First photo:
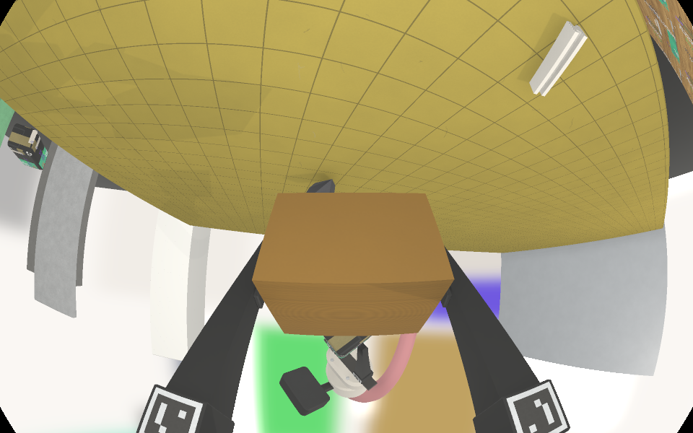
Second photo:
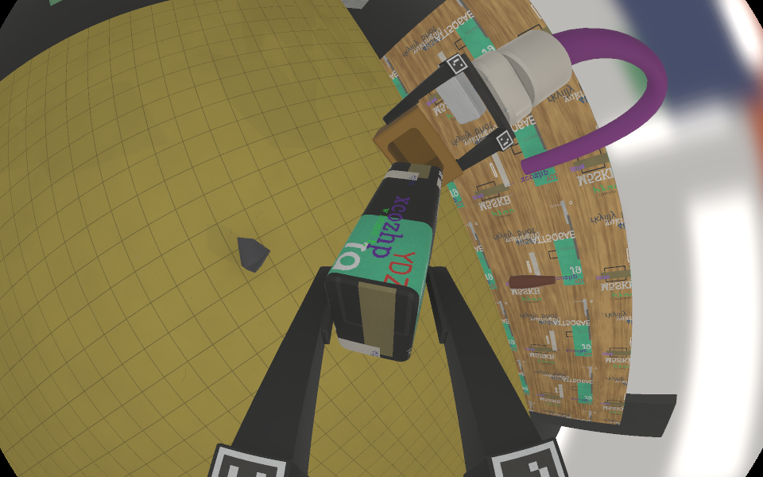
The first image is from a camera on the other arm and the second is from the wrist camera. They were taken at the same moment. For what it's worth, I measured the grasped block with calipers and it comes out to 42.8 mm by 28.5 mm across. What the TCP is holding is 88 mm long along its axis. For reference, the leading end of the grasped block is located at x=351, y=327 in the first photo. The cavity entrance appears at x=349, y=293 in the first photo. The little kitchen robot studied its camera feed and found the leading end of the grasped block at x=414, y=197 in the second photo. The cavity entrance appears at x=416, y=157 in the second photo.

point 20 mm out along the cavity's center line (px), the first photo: x=348, y=309
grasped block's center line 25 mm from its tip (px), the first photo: x=350, y=331
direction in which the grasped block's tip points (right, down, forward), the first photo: [0.03, -0.57, -0.82]
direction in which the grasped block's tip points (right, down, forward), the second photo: [0.26, -0.60, 0.76]
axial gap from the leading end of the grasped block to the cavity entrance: 68.1 mm
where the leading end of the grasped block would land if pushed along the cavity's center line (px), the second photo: x=412, y=164
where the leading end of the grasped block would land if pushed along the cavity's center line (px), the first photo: x=353, y=284
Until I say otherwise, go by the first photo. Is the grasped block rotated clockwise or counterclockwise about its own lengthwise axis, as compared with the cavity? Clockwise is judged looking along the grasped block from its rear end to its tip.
clockwise
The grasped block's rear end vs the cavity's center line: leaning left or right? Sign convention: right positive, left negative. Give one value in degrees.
-2
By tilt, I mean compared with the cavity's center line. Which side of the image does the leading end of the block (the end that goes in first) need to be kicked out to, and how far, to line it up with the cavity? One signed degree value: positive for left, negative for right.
2°
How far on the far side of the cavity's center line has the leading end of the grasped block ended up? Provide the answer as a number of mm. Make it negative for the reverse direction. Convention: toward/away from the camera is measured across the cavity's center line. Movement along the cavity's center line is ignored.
5.8
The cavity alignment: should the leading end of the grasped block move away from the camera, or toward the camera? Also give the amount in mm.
toward, 5.8 mm
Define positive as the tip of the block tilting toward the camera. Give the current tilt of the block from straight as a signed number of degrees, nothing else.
12
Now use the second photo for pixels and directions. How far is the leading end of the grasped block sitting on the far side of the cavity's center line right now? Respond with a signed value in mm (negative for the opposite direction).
5.2
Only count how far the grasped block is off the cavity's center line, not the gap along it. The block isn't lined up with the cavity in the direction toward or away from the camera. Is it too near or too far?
Too far
